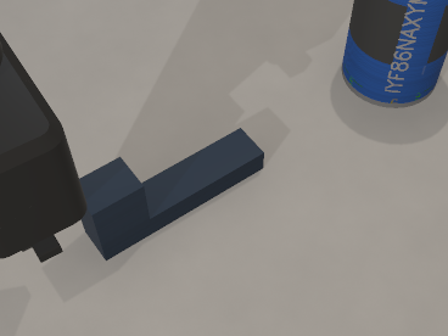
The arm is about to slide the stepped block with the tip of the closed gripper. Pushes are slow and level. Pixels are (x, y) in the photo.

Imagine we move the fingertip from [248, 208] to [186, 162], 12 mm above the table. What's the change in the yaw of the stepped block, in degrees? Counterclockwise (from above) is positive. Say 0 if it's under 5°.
31
